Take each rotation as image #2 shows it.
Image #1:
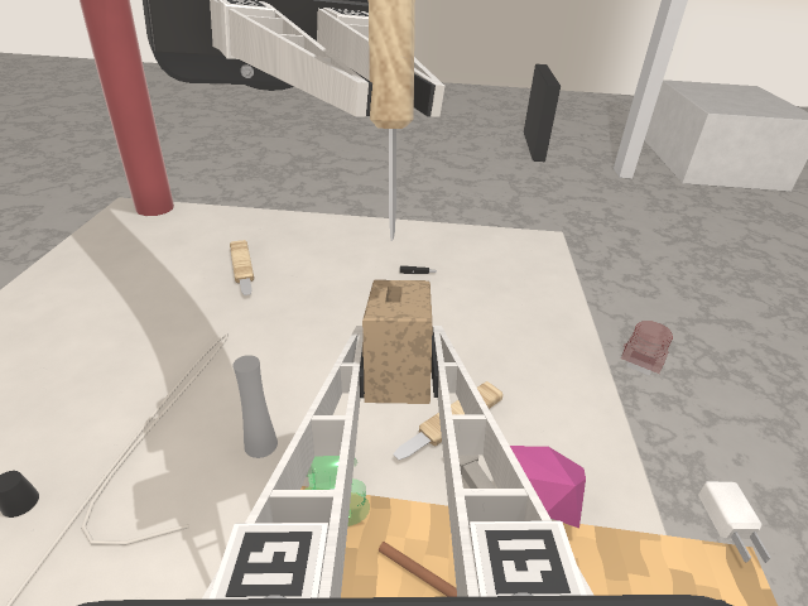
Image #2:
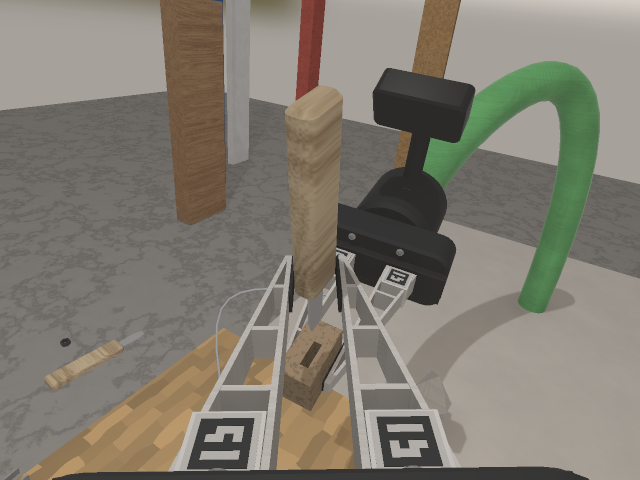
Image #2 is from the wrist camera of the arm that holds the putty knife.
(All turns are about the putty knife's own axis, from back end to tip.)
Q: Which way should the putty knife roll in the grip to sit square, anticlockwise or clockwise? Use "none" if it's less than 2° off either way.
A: anticlockwise
